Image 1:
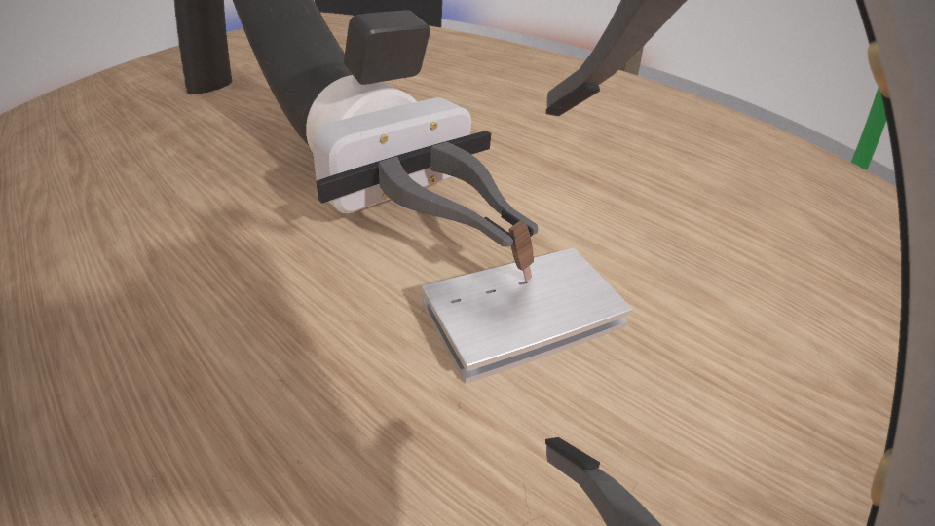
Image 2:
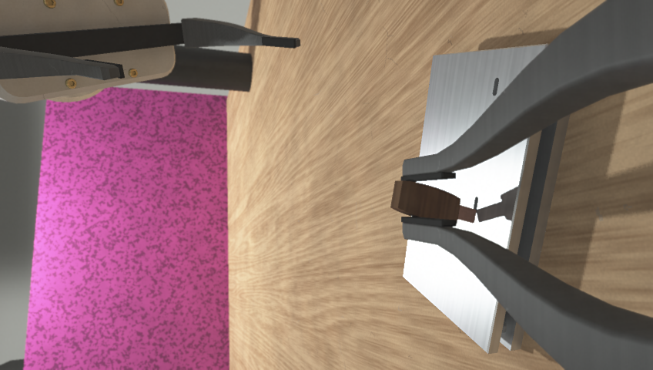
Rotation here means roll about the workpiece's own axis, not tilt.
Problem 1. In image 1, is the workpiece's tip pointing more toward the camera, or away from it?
away
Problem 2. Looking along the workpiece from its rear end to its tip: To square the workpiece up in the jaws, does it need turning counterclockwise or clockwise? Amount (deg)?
counterclockwise, 1°
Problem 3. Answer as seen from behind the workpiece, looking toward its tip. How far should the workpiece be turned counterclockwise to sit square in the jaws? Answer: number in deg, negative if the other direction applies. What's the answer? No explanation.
1
